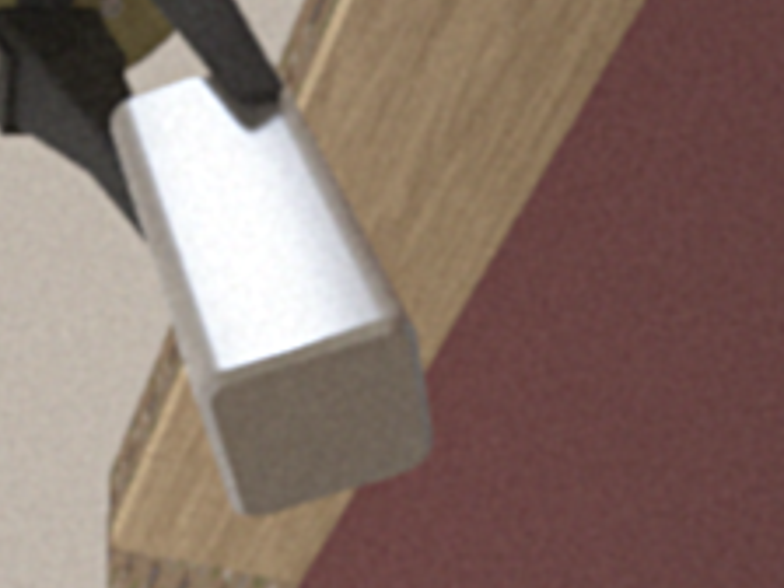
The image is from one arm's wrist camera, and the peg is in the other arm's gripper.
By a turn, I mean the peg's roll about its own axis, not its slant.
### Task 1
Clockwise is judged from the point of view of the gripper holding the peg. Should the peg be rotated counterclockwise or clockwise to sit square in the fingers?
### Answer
Counterclockwise

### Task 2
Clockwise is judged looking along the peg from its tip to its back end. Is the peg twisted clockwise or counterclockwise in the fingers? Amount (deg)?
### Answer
Counterclockwise, 23°

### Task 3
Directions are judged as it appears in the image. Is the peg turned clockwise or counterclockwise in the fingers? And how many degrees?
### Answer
Counterclockwise, 23°

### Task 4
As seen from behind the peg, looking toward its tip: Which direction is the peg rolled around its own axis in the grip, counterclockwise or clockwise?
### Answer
Clockwise
